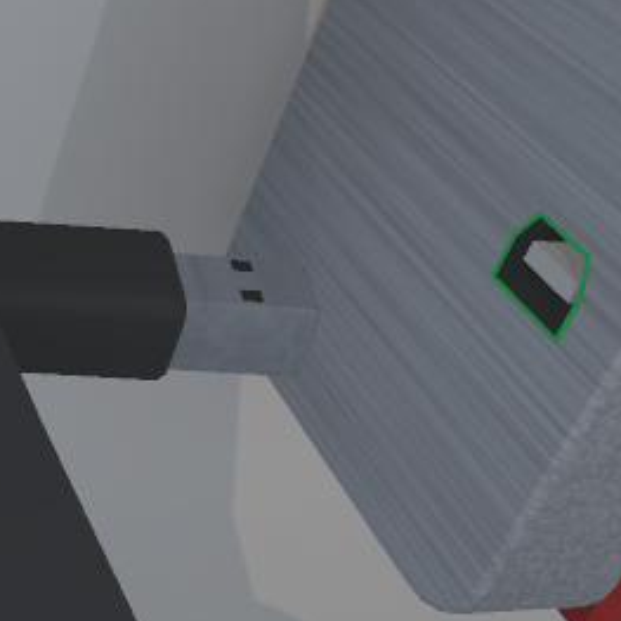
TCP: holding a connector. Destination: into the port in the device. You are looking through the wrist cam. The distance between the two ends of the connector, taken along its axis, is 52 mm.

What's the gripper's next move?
Tilt the connector's tail end 2° down in the image and 12° towards the camera, pivoting on its tip. Twist it 8° counterclockwise, as seen from its tail end. Move the connector 4.2 mm up in the image and 1.3 mm towards the camera. Then push it straight in.
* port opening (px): [543, 271]
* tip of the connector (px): [298, 313]
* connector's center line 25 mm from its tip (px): [16, 296]
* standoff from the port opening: 25.2 mm
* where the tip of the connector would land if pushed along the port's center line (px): [535, 317]
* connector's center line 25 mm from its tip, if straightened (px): [35, 310]
